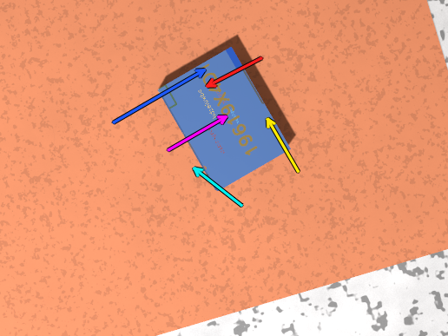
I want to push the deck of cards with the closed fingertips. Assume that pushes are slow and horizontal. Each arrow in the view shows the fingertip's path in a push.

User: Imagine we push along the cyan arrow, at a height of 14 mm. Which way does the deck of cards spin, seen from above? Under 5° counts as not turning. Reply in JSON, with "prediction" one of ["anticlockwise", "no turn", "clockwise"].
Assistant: {"prediction": "clockwise"}
